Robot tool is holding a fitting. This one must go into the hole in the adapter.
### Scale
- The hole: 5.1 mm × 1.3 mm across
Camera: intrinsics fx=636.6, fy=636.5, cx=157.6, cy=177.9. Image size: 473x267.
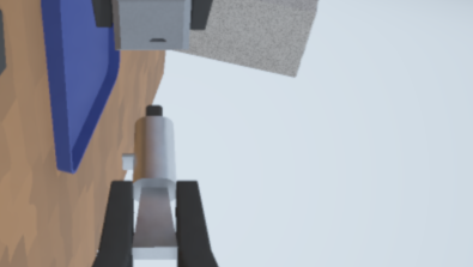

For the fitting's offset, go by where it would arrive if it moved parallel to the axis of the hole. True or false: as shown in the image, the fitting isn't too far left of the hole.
False

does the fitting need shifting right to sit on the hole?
yes

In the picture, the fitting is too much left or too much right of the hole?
Too much left

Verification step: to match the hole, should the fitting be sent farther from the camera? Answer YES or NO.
YES
